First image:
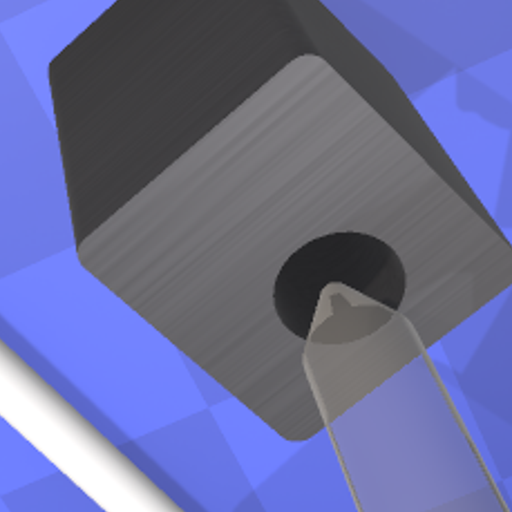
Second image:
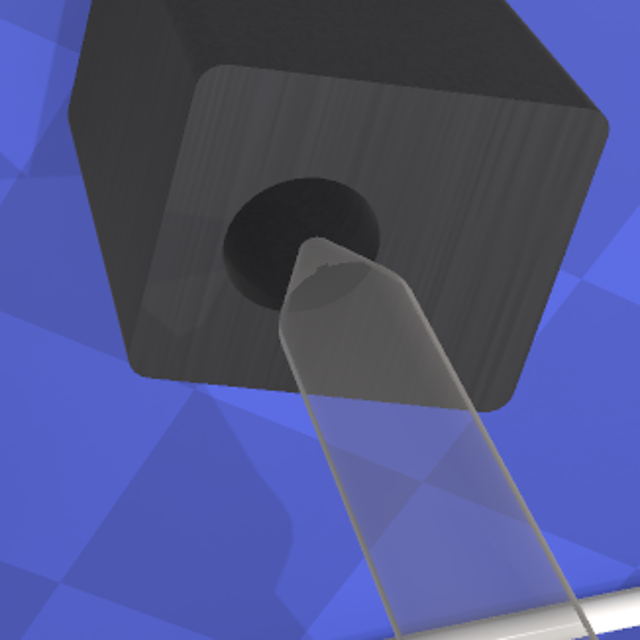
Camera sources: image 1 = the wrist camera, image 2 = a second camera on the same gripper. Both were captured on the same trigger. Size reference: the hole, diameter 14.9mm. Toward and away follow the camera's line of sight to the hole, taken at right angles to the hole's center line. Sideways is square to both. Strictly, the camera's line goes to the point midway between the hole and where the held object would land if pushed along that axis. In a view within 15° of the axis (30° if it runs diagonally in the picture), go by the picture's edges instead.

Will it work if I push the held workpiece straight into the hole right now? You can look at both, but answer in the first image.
Yes. It's lined up and straight, so push it straight in.
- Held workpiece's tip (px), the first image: (334, 293)
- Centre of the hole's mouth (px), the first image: (339, 289)
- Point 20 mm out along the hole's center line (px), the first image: (392, 402)
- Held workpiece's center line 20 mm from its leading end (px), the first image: (386, 410)
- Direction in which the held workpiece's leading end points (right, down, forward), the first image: [-0.05, -0.42, 0.91]
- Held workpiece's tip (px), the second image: (315, 250)
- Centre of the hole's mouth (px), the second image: (301, 246)
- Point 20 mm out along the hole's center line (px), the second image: (362, 381)
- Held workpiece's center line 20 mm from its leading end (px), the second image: (378, 386)
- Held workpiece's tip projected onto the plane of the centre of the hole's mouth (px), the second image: (311, 242)
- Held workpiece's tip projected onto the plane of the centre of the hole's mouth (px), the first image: (331, 287)
